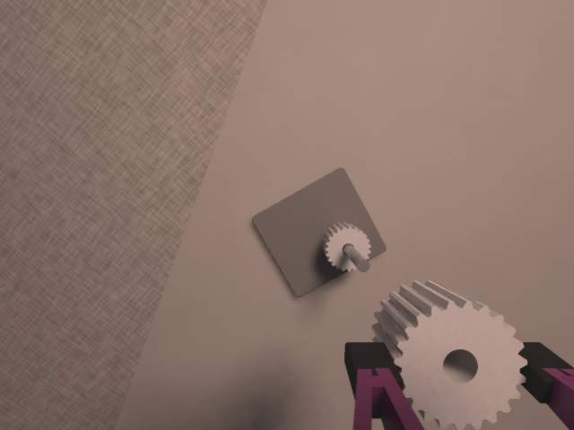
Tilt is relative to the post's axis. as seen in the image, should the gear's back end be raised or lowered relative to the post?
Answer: it should be lowered.

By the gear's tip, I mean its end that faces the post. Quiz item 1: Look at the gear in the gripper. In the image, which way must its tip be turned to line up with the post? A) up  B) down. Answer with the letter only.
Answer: A

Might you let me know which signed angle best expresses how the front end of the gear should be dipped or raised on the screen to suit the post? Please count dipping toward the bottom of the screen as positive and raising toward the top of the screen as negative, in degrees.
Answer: -6°
